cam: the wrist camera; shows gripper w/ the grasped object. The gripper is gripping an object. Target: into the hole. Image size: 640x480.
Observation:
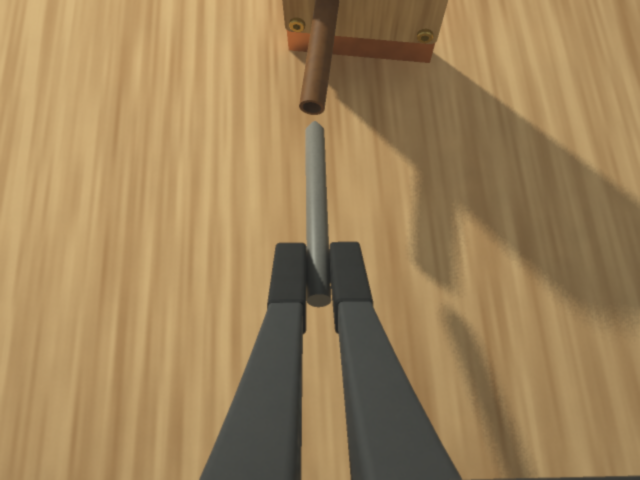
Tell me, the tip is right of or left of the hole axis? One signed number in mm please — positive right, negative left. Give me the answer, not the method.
1.8
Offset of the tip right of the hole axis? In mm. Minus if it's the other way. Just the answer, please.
1.8
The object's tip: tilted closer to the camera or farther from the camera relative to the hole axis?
farther
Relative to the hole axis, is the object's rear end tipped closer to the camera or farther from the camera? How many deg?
19 degrees closer
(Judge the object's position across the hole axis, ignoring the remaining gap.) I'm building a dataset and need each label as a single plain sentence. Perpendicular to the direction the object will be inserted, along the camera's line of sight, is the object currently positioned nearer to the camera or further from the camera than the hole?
It is positioned nearer to the camera.
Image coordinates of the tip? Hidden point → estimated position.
[314, 123]
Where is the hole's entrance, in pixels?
[311, 107]
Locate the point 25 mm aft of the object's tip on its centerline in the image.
[315, 174]
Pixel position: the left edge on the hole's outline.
[302, 106]
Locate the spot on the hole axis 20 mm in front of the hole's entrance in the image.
[304, 156]
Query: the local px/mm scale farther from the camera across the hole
1.6
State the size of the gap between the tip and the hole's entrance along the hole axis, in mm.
8.6
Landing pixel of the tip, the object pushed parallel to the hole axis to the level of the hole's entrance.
[317, 102]
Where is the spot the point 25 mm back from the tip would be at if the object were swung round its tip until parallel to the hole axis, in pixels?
[305, 187]
